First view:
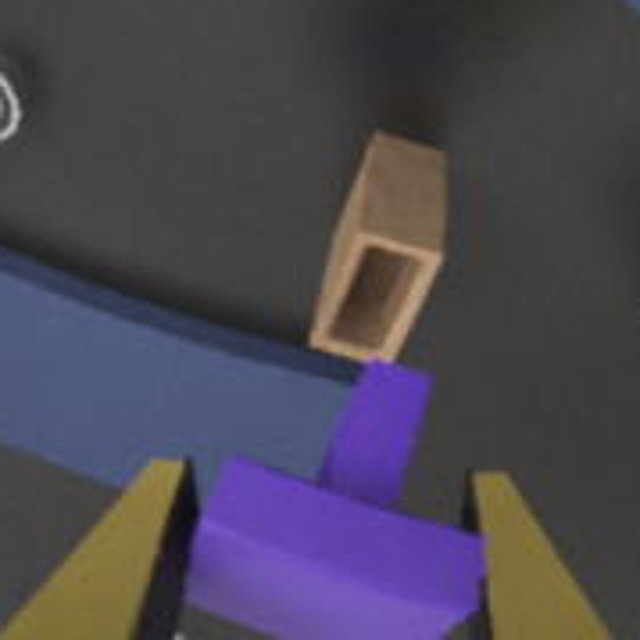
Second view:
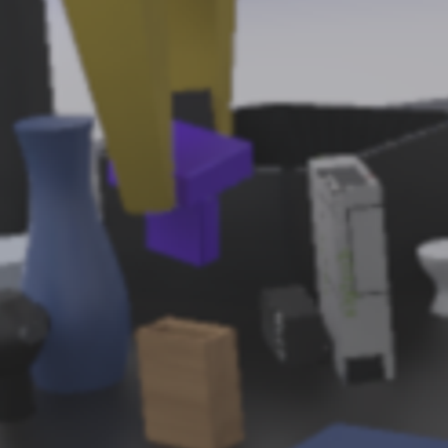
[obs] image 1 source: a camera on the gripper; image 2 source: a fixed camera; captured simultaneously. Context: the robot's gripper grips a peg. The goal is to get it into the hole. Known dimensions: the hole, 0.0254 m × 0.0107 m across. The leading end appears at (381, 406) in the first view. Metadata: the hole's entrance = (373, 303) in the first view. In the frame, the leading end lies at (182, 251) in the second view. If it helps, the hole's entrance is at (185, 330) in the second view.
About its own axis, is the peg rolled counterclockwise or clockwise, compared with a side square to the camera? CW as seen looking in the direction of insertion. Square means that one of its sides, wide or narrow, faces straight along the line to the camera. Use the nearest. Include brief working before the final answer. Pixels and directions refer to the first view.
Across its leading end, its midline runs from (351, 395) to (410, 415)
Square to the camera, that would run from (351, 397) to (411, 414)
So it's rolled about 6° clockwise
Answer: clockwise
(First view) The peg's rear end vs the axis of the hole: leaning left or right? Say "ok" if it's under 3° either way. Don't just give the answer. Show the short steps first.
Leading end at (381, 406)
30 mm back along its center line: (326, 559)
If it were straight, that would be at (364, 550)
The difference has a component of 36.0 px left
At about 7.51 px/mm, that's 36.0 / 7.51 = 4.8 mm
Its rear end leans asin(4.8 / 30) = 9° that way, so its leading end points right
Answer: left
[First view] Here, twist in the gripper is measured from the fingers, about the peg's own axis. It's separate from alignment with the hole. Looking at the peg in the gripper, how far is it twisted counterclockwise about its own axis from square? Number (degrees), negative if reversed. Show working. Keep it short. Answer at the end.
Across its leading end, its midline runs from (351, 395) to (410, 415)
Square in the fingers, that would run from (350, 400) to (412, 411)
So it's rolled about 15° clockwise
Answer: -15
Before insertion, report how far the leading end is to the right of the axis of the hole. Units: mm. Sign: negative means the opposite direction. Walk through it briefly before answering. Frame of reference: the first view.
Leading end at (381, 406), hole at (373, 303)
Gap along the axis ≈ 27.3 mm
Pushed straight in, it lands at (392, 305)
Its miss has a component of 18.7 px right
Scale that way ≈ 5.41 px/mm
Offset = 18.7 / 5.41 = 3.5 mm
Answer: +3.5
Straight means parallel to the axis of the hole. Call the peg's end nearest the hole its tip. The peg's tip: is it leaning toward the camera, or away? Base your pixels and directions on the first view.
toward
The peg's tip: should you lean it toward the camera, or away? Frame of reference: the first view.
away
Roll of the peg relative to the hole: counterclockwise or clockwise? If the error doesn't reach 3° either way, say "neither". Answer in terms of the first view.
neither
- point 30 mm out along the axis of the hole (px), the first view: (357, 415)
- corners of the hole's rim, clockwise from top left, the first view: (367, 246), (424, 262), (379, 355), (326, 340)
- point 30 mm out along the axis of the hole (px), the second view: (177, 246)
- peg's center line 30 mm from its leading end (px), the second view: (180, 171)
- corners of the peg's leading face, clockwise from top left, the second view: (146, 246), (164, 236), (219, 255), (201, 266)
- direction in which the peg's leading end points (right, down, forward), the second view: [0.02, 0.93, 0.36]
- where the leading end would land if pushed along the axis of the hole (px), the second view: (189, 327)
